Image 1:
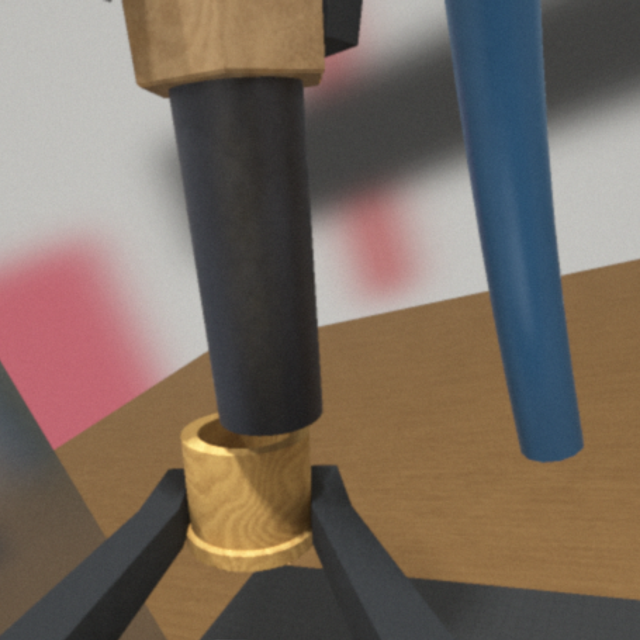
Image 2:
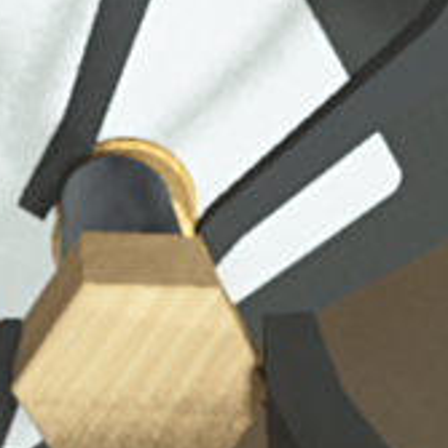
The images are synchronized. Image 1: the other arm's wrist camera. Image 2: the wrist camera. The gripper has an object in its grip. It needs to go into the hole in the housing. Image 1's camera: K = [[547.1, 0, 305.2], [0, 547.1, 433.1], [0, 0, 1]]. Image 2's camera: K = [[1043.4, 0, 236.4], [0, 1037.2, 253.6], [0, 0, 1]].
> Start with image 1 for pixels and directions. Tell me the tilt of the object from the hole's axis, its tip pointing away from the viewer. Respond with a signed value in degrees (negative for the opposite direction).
5
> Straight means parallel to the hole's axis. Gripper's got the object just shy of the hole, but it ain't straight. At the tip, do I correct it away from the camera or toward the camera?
Toward
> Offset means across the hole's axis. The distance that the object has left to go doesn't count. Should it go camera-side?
No.
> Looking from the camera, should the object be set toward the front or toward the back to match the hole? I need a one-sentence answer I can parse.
It should be set toward the back.
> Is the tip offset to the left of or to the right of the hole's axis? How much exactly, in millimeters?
6 mm right
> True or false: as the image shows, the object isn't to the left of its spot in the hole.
True
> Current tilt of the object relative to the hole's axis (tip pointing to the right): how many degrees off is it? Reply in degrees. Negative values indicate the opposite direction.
3
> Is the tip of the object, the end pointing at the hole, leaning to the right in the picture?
Yes
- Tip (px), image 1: (271, 412)
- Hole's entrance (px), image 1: (245, 429)
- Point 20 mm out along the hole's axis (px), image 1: (240, 345)
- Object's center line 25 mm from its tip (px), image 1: (258, 296)
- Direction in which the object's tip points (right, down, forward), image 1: [0.07, 0.89, 0.45]
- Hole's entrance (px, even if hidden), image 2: (122, 246)
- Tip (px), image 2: (116, 209)
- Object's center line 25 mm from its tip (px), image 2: (122, 249)
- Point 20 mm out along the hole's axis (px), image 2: (118, 284)
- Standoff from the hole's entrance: 7 mm
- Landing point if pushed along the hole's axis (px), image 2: (118, 197)
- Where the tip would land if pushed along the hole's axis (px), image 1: (272, 443)
